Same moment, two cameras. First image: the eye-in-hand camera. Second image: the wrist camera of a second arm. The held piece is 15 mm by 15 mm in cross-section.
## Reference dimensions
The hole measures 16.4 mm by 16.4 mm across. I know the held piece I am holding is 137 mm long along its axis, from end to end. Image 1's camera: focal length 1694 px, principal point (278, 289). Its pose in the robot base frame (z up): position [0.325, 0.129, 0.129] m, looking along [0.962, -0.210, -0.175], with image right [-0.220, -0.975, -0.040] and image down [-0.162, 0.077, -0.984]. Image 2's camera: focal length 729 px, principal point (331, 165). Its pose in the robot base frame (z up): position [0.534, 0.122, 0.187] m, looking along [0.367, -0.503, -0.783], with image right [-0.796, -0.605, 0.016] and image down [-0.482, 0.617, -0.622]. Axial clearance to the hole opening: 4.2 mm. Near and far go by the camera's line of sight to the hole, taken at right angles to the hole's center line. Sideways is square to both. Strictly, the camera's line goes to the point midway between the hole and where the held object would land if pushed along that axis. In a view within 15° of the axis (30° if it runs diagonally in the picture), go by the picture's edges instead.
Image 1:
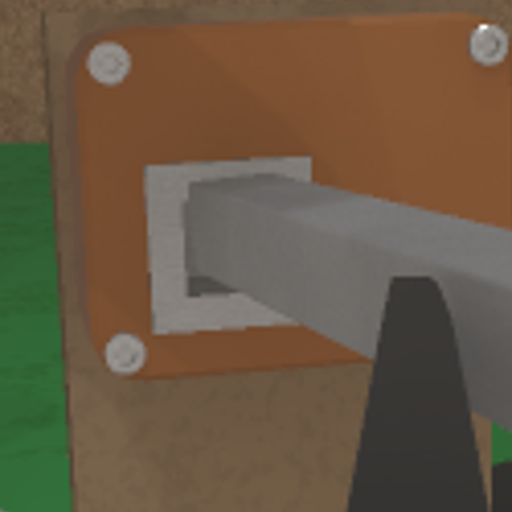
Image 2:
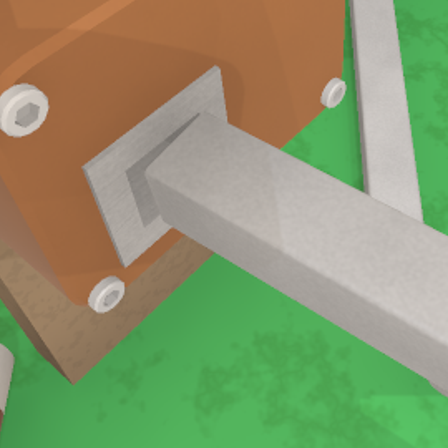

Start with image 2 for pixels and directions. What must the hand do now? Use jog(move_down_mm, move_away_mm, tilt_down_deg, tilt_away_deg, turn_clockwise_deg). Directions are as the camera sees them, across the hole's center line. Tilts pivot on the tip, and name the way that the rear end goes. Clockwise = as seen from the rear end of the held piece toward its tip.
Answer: jog(1.8, 4.0, 5, -1, 3)
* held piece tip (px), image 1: (235, 222)
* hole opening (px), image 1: (232, 245)
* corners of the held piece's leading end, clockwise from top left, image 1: (187, 182), (274, 171), (282, 261), (196, 273)
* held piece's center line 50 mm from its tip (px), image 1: (329, 256)
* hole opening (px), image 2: (171, 171)
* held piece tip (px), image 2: (184, 167)
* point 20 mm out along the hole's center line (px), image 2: (257, 232)
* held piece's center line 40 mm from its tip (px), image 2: (393, 283)
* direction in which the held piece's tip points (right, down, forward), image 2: [-0.83, -0.42, 0.35]
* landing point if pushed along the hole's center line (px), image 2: (167, 155)
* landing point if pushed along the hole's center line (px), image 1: (231, 219)
